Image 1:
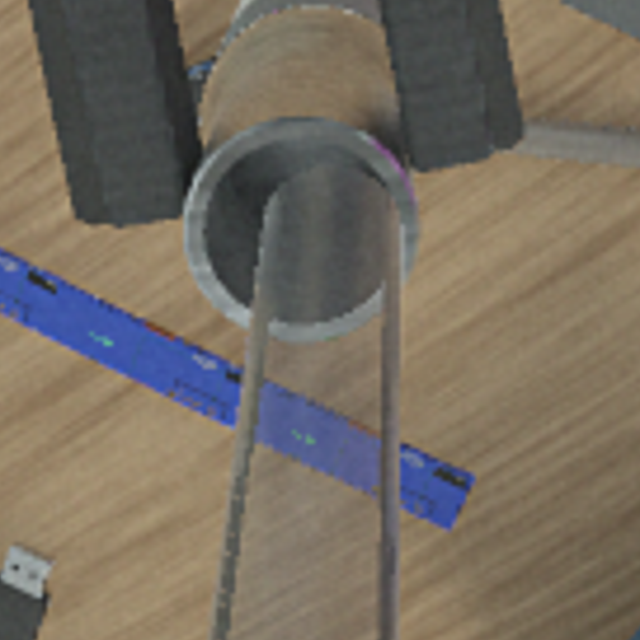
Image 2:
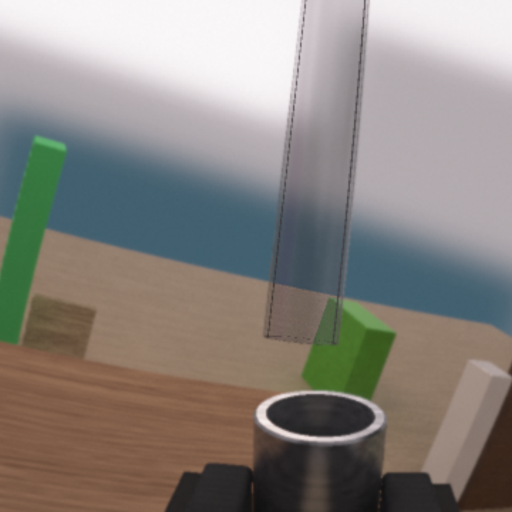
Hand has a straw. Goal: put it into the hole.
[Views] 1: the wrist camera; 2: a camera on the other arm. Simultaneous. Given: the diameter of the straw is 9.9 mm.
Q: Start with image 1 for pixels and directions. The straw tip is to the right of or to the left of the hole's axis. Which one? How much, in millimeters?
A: 2.5 mm right
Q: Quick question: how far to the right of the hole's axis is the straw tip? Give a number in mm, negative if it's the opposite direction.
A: 2.5
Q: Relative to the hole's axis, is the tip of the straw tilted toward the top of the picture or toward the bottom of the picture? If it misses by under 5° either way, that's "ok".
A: up
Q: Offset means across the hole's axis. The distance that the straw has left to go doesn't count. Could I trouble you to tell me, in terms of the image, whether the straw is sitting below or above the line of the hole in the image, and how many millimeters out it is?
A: Above, 3.1 mm
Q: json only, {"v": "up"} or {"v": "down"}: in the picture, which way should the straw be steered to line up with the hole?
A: {"v": "down"}
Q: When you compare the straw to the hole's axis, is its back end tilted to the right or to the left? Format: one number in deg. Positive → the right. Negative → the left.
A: -1
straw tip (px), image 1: x=332, y=226
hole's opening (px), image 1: x=301, y=231
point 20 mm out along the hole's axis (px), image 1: x=293, y=296
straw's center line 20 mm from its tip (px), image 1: x=323, y=364
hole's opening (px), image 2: x=320, y=414
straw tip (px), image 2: x=300, y=340
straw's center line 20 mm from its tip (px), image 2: x=316, y=190
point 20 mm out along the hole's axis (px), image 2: x=327, y=274
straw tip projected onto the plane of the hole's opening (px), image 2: x=297, y=420
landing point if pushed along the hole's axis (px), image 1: x=334, y=193
